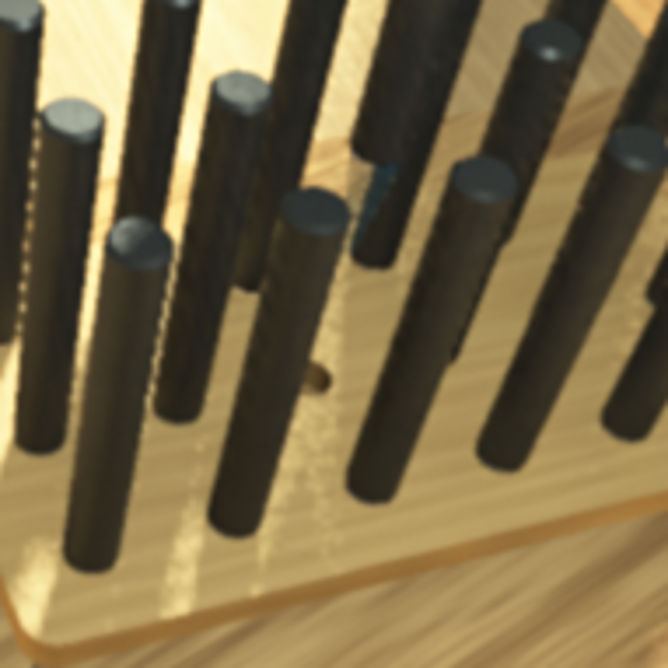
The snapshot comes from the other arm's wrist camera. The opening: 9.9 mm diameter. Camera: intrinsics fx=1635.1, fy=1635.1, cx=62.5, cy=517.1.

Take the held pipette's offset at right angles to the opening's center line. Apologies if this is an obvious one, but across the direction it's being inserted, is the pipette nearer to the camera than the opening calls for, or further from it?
further
